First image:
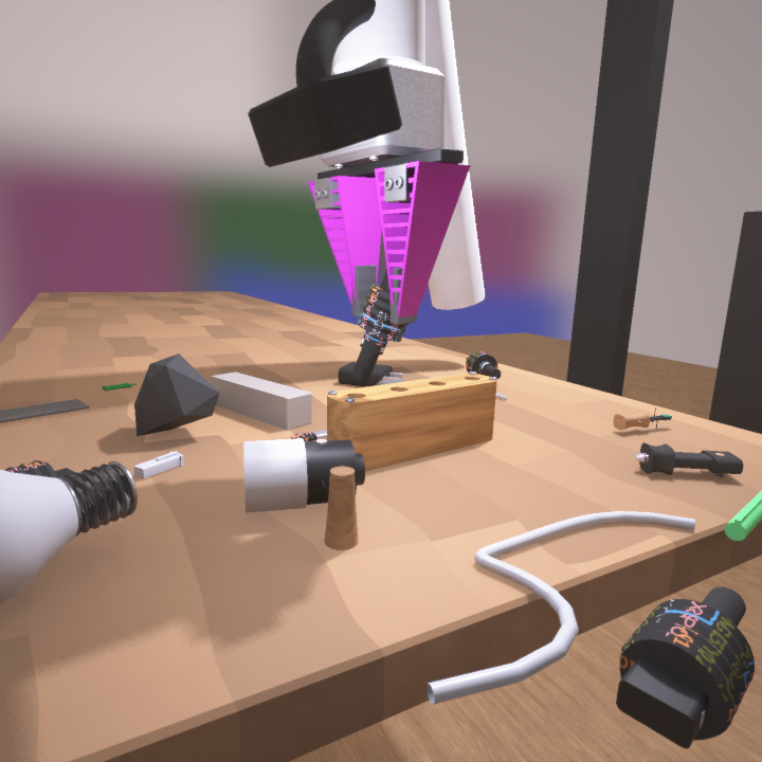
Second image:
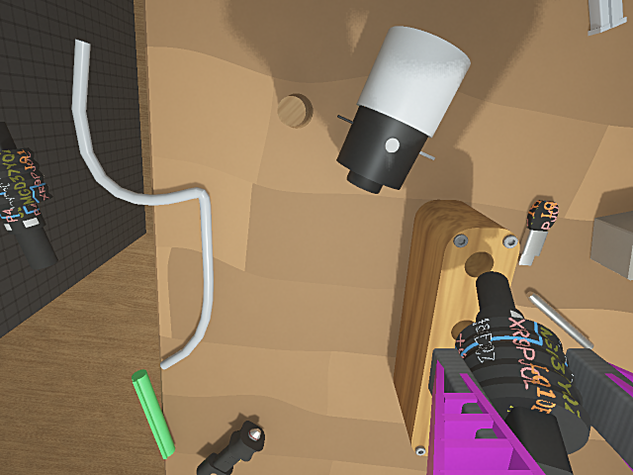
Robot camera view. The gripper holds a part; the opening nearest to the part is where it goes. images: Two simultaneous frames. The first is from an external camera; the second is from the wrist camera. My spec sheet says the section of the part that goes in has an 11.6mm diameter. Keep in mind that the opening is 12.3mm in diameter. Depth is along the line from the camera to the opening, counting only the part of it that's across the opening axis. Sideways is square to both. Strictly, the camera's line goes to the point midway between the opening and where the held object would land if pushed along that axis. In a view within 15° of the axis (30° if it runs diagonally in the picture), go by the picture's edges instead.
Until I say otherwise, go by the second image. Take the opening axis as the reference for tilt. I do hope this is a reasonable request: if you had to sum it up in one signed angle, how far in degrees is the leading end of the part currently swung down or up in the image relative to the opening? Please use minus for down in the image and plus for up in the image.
+20.9°
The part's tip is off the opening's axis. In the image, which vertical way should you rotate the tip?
Down
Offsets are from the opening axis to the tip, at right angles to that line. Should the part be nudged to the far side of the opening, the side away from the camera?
No
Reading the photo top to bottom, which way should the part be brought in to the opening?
Toward the top
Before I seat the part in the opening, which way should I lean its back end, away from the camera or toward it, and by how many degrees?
Away from the camera, by 4.0 degrees.
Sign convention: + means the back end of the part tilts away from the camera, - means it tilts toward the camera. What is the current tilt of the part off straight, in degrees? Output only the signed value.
-4.0
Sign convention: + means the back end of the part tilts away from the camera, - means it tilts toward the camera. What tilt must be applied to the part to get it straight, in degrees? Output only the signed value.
+4.0
